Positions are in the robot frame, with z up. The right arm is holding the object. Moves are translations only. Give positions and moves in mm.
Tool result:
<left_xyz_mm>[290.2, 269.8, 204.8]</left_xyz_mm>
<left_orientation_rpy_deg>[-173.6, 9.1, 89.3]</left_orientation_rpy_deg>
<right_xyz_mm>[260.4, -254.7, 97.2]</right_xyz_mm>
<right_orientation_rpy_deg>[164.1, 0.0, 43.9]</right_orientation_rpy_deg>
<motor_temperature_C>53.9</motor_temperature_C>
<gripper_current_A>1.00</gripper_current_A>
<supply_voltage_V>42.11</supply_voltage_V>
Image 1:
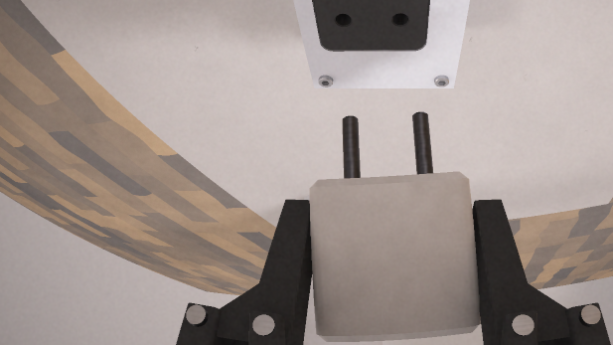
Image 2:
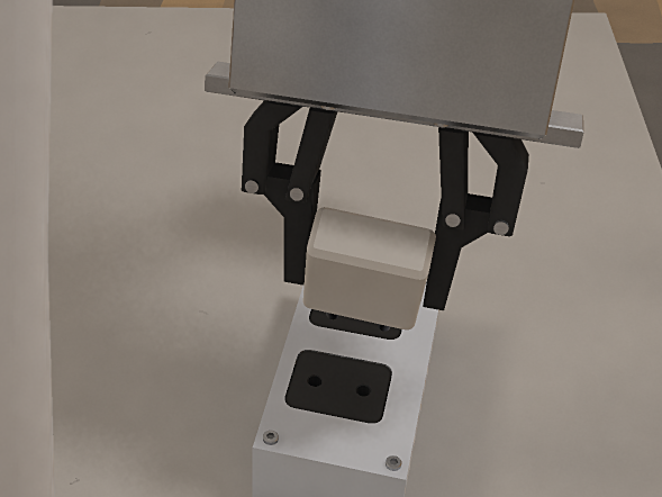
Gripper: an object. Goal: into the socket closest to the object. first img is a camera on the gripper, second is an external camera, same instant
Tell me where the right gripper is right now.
[260.4, -254.7, 97.2]
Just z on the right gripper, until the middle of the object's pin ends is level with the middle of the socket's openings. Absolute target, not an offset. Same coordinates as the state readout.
[260.4, -254.7, 59.2]
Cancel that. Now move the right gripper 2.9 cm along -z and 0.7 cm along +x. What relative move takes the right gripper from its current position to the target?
[7.0, 0.0, -29.0]
